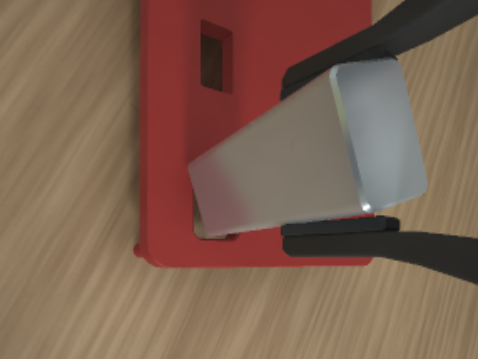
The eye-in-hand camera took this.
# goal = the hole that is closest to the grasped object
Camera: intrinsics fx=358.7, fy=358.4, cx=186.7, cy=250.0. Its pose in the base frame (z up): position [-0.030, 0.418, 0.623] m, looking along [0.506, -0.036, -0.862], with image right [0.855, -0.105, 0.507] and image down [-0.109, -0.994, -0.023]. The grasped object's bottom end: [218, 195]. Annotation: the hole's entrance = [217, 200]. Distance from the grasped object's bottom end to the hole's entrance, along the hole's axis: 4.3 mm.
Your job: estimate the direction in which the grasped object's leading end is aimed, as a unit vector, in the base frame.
[0.15, -0.02, -0.99]
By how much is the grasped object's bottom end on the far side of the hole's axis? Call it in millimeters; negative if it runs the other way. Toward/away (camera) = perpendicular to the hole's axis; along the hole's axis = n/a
-2
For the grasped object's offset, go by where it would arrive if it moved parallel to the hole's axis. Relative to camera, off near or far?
Near
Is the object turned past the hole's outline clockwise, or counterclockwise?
counterclockwise
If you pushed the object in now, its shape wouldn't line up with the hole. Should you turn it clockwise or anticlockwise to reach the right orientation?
Turn it clockwise.
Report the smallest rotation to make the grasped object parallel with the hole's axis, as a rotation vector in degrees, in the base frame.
[1, 9, 0]
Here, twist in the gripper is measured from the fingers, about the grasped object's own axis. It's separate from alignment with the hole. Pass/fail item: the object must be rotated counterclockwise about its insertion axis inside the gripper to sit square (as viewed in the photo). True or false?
False
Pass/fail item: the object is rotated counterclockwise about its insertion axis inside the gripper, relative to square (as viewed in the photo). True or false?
True
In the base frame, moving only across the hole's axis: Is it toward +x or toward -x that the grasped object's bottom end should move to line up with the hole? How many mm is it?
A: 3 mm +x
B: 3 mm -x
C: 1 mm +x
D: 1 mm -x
A
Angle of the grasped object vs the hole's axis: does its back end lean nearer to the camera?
yes
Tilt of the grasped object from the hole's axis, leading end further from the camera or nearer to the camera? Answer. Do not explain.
further
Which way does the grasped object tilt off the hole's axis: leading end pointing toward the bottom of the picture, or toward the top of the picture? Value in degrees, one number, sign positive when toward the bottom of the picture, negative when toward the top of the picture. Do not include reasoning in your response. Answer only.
+3
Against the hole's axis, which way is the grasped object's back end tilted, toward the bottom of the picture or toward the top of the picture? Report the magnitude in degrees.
3° up
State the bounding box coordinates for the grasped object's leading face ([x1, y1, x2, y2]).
[187, 155, 247, 235]
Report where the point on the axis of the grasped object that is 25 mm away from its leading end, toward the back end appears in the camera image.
[269, 175]
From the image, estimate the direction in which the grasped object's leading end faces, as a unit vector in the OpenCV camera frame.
[-0.37, 0.03, 0.93]
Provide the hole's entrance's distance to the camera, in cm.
10.9 cm
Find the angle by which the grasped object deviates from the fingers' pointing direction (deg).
16
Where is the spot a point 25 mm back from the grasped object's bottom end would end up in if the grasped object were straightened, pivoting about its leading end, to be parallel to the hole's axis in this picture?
[282, 177]
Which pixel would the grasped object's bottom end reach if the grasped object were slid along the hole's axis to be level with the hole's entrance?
[210, 197]
